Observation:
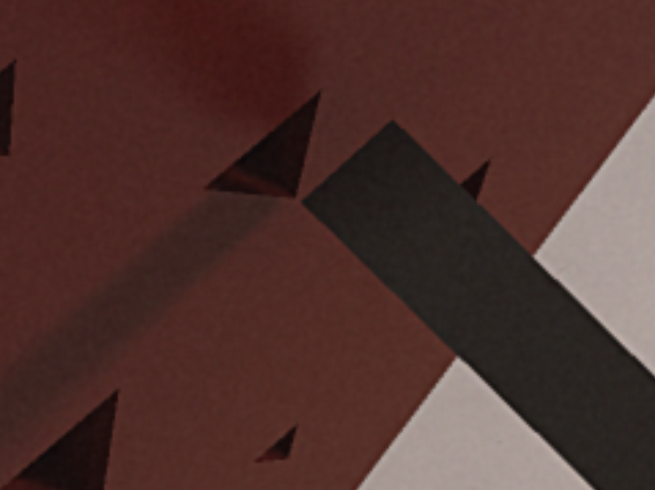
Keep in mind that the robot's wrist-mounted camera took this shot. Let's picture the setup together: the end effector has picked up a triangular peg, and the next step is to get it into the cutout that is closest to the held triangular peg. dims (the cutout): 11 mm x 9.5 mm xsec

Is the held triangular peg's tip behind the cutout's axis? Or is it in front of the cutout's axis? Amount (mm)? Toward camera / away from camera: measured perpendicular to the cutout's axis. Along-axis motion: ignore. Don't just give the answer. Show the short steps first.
Tip at (350, 172), cutout at (273, 159)
Gap along the axis ≈ 4.0 mm
Pushed straight in, it lands at (313, 135)
Its miss has a component of 10.7 px away from the viewer
Scale that way ≈ 7.13 px/mm
Offset = 10.7 / 7.13 = 1.5 mm
Answer: 1.5 mm behind
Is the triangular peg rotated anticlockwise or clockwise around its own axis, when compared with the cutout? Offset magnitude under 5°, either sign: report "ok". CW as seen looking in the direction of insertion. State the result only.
ok
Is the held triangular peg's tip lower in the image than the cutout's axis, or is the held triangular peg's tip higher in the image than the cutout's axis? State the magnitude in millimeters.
3.2 mm higher
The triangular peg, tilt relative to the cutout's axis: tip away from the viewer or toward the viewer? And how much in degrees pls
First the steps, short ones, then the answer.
If it were straight, the triangular peg would be seen about 63° from end-on
It's seen about 72° from end-on
Its rear end leans 72 - 63 = 9° away from the viewer, so its tip points toward the viewer
Answer: 9° toward
